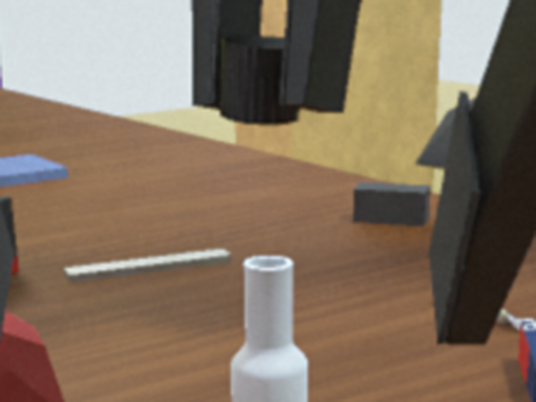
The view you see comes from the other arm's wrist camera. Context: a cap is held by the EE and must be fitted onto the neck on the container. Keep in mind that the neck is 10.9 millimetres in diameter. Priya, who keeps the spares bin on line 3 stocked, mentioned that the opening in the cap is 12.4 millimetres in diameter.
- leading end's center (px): [259, 116]
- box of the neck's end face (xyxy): [244, 255, 292, 269]
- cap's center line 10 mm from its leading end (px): [262, 66]
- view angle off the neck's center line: 74 degrees
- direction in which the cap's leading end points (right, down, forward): [-0.06, 0.89, 0.45]
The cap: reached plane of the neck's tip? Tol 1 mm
no
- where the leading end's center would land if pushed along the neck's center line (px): [261, 280]
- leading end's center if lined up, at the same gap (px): [266, 106]
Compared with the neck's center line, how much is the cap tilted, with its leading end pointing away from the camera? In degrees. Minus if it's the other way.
3
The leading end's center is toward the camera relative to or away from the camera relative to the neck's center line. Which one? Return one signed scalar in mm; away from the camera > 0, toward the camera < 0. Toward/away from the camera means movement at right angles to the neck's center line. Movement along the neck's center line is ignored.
-13.9
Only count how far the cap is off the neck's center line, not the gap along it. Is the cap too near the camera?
Yes
